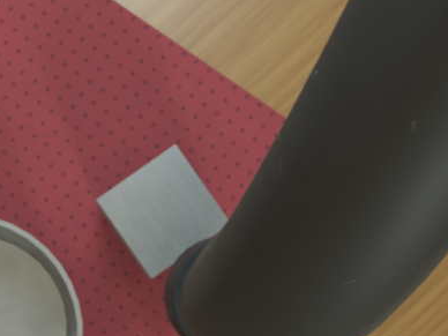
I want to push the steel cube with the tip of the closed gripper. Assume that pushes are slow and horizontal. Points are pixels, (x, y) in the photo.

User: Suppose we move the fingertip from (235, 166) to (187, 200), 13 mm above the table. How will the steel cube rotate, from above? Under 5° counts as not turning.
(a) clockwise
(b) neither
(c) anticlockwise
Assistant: b
